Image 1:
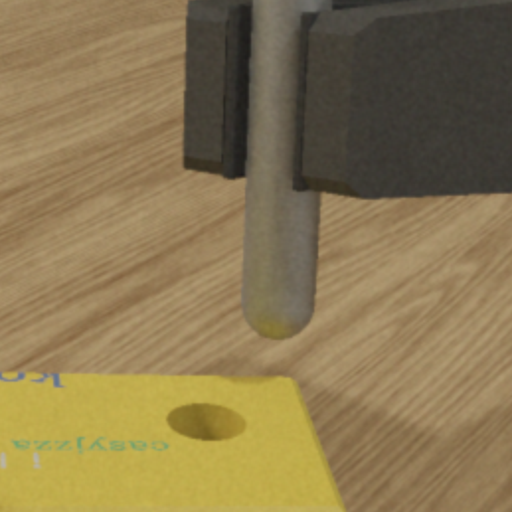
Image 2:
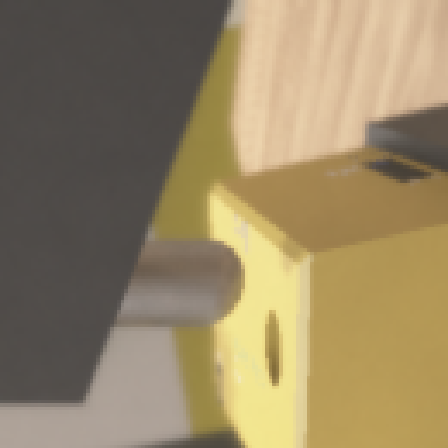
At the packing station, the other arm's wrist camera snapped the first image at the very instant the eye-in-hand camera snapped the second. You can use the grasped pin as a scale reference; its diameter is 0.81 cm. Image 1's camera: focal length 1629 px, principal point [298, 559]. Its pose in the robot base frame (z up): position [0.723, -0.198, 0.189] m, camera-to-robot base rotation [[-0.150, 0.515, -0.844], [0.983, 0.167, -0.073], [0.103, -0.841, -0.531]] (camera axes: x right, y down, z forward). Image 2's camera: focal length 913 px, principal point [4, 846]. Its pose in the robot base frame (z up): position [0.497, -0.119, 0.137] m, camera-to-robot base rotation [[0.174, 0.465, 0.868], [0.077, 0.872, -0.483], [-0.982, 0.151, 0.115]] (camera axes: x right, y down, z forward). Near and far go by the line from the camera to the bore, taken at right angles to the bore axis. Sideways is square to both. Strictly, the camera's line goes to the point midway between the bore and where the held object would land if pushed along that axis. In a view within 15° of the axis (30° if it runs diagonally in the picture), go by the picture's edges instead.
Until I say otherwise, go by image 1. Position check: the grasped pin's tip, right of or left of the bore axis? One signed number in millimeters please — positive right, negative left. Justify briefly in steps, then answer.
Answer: Tip at [276, 338], bore at [206, 421]
Gap along the axis ≈ 5.3 mm
Pushed straight in, it lands at [271, 381]
Its miss has a component of 61.3 px right
Scale that way ≈ 9.17 px/mm
Offset = 61.3 / 9.17 = 6.7 mm
Answer: 6.7
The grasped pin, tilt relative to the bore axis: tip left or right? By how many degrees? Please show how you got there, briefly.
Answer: Tip at [276, 338]
30 mm back along its center line: [289, 55]
If it were straight, that would be at [305, 66]
The difference has a component of 15.5 px left
At about 9.79 px/mm, that's 15.5 / 9.79 = 1.6 mm
Its rear end leans asin(1.6 / 30) = 3° that way, so its tip points right
Answer: Right, 3°
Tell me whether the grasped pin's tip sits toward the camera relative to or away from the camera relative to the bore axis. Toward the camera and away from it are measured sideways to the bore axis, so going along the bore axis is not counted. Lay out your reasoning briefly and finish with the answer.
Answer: Image 1: tip at [276, 338], bore at [206, 421]
Image 2: tip at [243, 284], bore at [273, 349]
Let g be the gap along the axis, d the offset away from image 1's camera, and s the offset to the right in image 1
s ≈ 6.7 mm
In image 1 it looks 9.8 mm out along the axis: 0.89 g + 0.46 d - 0.01 s = 9.8
In image 2 it looks -6.9 mm across the axis (down is positive): -0.89 d + 0.46 s = -6.9
Solving: g = 5.3 mm, d = 11.2 mm
Answer: Away
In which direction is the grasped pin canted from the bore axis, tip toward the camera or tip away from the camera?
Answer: Toward
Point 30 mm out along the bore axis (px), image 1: [229, 145]
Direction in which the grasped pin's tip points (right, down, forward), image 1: [-0.05, 0.93, 0.37]
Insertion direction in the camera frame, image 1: [-0.10, 0.84, 0.53]
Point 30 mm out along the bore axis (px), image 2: [30, 400]
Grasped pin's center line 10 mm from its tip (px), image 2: [150, 284]
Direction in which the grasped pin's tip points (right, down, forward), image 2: [1.00, 0.00, 0.00]
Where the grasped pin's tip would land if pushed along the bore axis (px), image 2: [292, 273]
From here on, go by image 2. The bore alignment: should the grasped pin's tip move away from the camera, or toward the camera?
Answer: Away
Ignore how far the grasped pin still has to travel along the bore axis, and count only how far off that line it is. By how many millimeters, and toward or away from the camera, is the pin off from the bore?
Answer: 10.9 mm toward the camera.
